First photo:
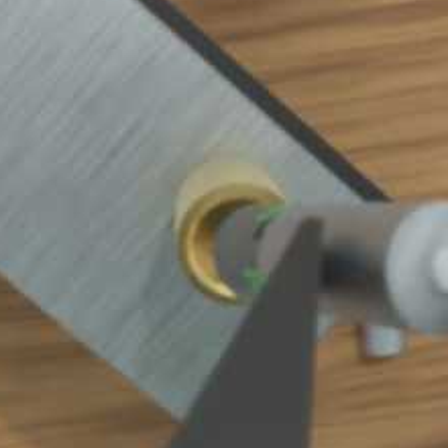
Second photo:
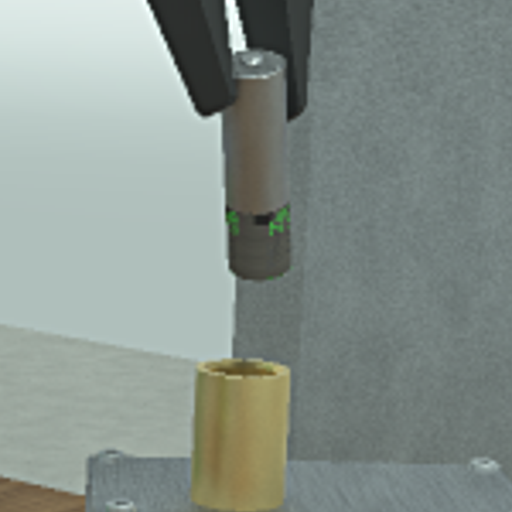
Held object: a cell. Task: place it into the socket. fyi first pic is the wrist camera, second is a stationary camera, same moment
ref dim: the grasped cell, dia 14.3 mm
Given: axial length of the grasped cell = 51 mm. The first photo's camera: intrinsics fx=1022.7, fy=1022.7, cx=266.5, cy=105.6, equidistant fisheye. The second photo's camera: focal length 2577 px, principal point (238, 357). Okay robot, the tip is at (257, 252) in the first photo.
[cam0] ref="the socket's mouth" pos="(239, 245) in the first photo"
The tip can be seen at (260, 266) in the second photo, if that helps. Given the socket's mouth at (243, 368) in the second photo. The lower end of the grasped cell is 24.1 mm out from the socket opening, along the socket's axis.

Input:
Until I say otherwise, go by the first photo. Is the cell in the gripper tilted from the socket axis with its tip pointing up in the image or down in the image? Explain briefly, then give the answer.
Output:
Tip at (257, 252)
30 mm back along its center line: (355, 261)
If it were straight, that would be at (280, 309)
The difference has a component of 41.2 px up in the image
At about 8.03 px/mm, that's 41.2 / 8.03 = 5.1 mm
Its tail end leans asin(5.1 / 30) = 10° that way, so its tip points down in the image
Final answer: down
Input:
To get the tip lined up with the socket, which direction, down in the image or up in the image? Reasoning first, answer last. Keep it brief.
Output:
Tip at (257, 252), socket at (239, 245)
Gap along the axis ≈ 24.1 mm
Pushed straight in, it lands at (244, 220)
Its miss has a component of 24.2 px up in the image
Scale that way ≈ 5.71 px/mm
Offset = 24.2 / 5.71 = 4.2 mm
Final answer: down
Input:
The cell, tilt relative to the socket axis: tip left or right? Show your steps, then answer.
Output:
Tip at (257, 252)
30 mm back along its center line: (355, 261)
If it were straight, that would be at (280, 309)
The difference has a component of 77.1 px right
At about 8.26 px/mm, that's 77.1 / 8.26 = 9.3 mm
Its tail end leans asin(9.3 / 30) = 18° that way, so its tip points left
Final answer: left
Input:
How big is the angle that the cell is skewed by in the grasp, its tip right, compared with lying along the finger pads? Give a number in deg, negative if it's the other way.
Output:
-25
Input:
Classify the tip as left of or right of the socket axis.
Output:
right
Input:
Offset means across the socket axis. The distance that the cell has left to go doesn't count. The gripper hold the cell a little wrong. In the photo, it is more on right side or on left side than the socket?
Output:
Right side
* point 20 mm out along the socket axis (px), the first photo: (249, 274)
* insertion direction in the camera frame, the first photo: [-0.10, -0.09, 0.99]
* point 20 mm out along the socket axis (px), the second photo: (247, 281)
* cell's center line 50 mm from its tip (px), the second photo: (251, 62)
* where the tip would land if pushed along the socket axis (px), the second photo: (254, 371)
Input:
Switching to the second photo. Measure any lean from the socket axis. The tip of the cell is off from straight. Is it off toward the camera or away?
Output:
away
